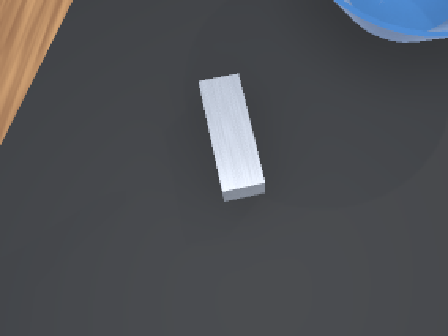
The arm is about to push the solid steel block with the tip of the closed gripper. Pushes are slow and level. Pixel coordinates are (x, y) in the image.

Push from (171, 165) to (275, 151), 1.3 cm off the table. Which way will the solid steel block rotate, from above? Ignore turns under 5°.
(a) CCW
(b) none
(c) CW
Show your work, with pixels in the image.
In the image, it goes mostly right.
The center of mass is at (231, 136).
The push's line passes below the center of mass.
Pushing right, below the center of mass, turns it counterclockwise.
Answer: a
